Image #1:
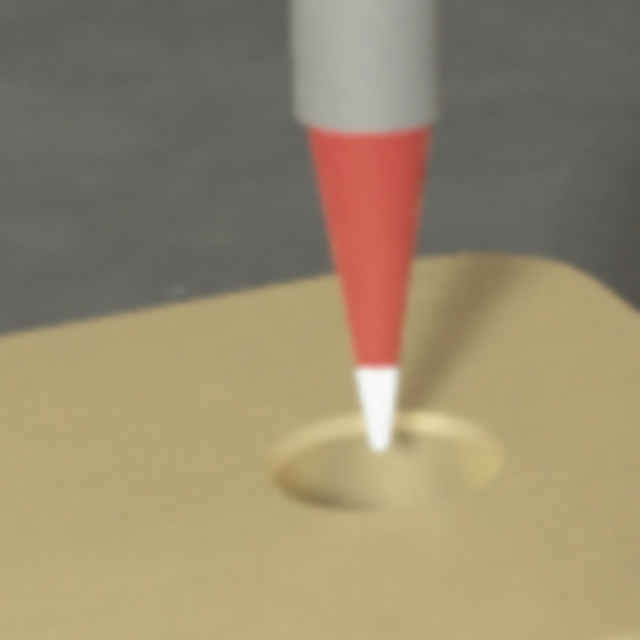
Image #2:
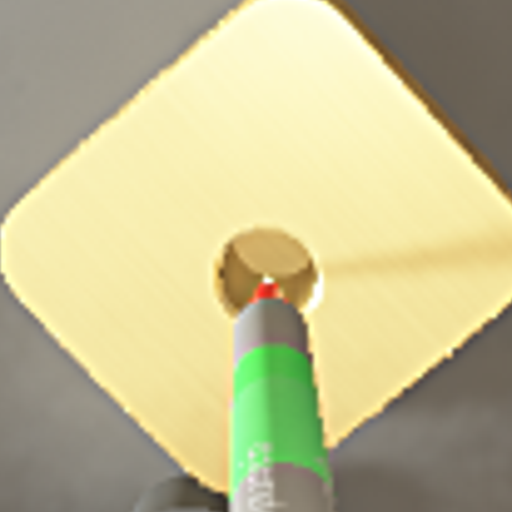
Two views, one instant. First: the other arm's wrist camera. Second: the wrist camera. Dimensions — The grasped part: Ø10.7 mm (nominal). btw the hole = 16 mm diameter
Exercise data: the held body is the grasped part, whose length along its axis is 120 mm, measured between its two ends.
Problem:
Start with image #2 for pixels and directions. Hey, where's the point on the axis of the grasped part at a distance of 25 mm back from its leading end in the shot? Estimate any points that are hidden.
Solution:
[270, 331]

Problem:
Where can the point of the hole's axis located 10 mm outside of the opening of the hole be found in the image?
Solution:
[264, 297]

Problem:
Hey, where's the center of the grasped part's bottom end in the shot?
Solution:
[267, 279]

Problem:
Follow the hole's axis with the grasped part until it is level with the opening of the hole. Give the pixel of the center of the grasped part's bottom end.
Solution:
[267, 277]

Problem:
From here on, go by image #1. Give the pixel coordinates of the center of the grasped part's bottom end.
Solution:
[380, 445]

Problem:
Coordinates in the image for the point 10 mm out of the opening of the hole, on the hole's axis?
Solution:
[376, 335]

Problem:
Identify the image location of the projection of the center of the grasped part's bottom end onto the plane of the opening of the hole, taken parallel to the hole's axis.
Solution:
[381, 460]

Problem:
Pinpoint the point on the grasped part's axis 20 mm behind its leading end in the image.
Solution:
[372, 184]

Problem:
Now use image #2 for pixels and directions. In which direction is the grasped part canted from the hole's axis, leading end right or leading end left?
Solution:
Left

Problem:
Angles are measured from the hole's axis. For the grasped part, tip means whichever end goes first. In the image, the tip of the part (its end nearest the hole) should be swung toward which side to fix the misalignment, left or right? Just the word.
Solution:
right

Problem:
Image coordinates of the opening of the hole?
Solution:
[268, 278]

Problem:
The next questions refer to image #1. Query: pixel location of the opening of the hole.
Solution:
[383, 460]

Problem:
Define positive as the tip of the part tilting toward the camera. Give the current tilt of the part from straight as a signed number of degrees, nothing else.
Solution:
4

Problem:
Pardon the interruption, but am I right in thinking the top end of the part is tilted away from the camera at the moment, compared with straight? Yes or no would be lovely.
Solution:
Yes
